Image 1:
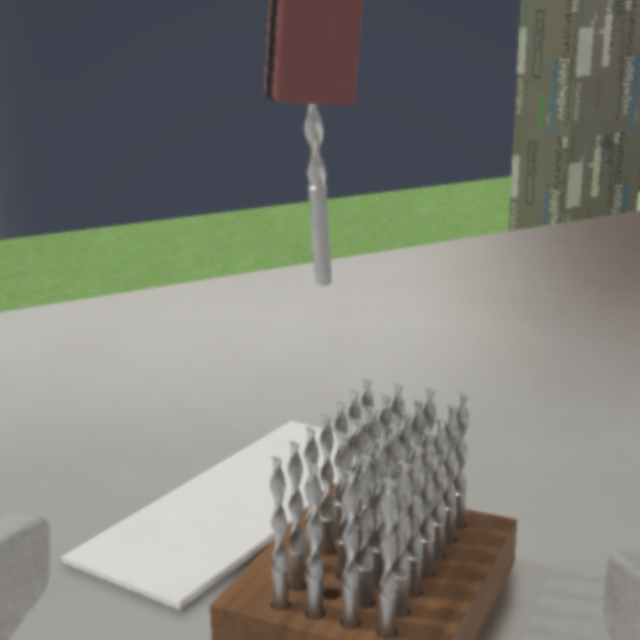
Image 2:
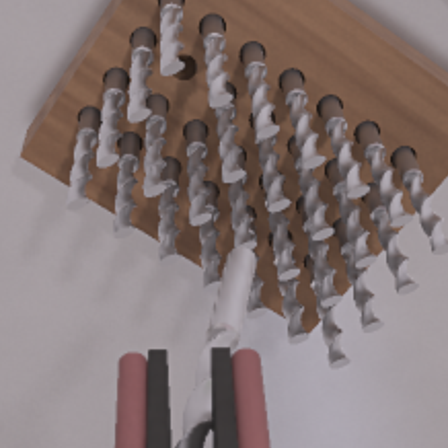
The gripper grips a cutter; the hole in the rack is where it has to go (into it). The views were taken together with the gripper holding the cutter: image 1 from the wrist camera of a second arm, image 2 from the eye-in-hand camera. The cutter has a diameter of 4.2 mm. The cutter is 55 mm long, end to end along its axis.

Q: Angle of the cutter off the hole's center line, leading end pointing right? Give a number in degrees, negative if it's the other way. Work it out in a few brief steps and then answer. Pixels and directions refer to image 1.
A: Leading end at x=323, y=283
30 mm back along its center line: x=315, y=162
If it were straight, that would be at x=322, y=157
The difference has a component of 6.5 px left
At about 4.39 px/mm, that's 6.5 / 4.39 = 1.5 mm
Its rear end leans asin(1.5 / 30) = 3° that way, so its leading end points right
=> 3
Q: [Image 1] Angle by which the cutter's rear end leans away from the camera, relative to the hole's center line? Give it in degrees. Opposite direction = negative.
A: -10
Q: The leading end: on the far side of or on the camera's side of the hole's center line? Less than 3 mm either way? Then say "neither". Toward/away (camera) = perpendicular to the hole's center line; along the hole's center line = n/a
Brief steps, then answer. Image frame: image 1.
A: Image 1: leading end at x=323, y=283, hole at x=330, y=594
Image 2: leading end at x=242, y=259, hole at x=183, y=67
Let g be the gap along the axis, d the offset away from image 1's camera, and s the offset to the right in image 1
s ≈ -1.1 mm
In image 1 it looks 72.9 mm out along the axis: 0.84 g + 0.55 d = 72.9
In image 2 it looks 6.9 mm across the axis (right is positive): 0.97 d - 0.22 s = 6.9
Solving: g = 82.3 mm, d = 6.9 mm
=> Far side
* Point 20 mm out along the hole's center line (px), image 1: x=330, y=526
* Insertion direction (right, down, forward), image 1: [0.01, 0.94, 0.34]
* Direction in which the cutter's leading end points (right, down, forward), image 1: [0.07, 0.87, 0.49]
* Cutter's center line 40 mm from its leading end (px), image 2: x=205, y=401
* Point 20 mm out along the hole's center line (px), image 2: x=185, y=102
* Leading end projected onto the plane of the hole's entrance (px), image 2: x=218, y=67
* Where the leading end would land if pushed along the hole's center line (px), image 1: x=326, y=579
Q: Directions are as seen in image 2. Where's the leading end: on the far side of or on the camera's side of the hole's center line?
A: Far side
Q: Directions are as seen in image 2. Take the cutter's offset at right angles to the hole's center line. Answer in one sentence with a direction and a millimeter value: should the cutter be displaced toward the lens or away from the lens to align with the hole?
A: It should be displaced 0.8 mm toward the lens.
